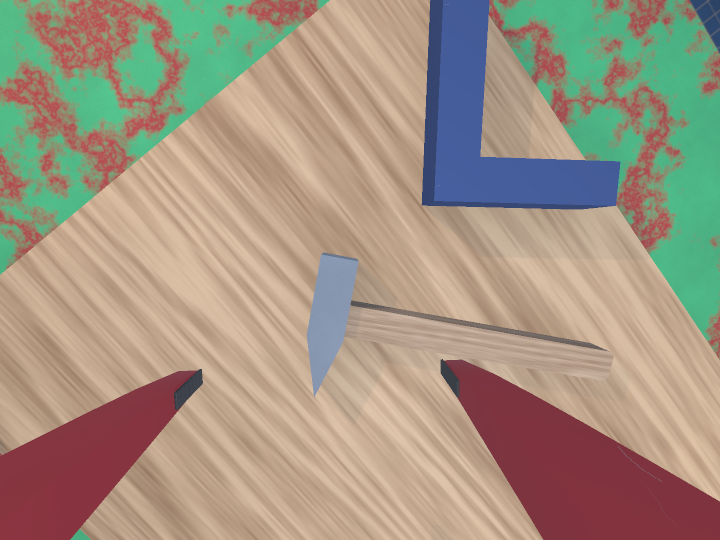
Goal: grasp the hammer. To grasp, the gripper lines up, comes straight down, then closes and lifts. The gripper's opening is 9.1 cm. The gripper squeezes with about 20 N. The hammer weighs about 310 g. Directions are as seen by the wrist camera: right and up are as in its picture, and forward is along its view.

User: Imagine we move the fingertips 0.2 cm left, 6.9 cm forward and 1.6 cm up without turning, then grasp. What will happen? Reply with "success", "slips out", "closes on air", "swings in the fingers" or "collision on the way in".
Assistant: closes on air
